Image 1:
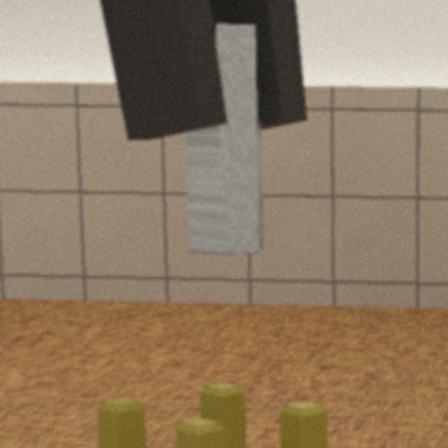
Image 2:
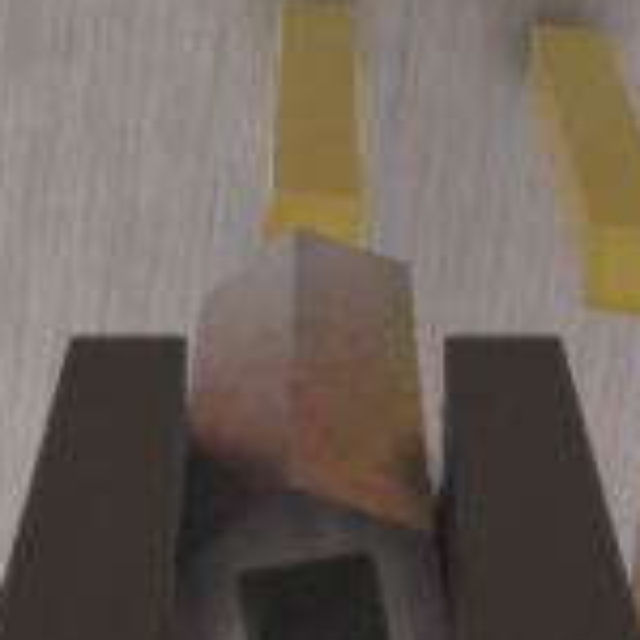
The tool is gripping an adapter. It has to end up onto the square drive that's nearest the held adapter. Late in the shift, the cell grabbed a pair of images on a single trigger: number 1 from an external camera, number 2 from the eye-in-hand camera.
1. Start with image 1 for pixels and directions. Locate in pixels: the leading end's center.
(226, 250)

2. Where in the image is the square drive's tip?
(222, 385)

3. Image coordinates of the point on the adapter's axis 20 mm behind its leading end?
(224, 140)

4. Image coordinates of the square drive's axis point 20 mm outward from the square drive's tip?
(219, 279)

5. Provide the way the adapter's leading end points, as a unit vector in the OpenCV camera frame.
[-0.01, 0.97, 0.23]

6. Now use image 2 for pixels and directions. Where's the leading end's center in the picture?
(315, 337)

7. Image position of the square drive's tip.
(312, 242)

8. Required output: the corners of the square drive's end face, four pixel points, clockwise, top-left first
(278, 202), (354, 210), (345, 282), (270, 274)

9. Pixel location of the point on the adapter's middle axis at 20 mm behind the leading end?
(315, 463)

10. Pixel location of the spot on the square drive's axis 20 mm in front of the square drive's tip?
(311, 342)

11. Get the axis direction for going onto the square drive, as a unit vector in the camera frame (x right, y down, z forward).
[0.00, -0.21, 0.98]

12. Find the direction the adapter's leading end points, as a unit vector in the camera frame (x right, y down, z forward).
[0.00, -0.21, 0.98]

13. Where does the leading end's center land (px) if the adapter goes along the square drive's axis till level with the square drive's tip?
(315, 209)

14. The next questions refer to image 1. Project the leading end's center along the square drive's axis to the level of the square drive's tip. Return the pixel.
(229, 387)

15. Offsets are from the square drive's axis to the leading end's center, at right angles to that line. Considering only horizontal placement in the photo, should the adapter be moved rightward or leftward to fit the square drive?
It should be moved leftward.

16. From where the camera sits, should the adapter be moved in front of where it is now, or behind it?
behind

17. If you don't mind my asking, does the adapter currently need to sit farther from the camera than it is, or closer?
farther

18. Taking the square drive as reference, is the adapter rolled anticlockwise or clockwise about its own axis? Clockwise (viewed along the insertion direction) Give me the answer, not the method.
Anticlockwise
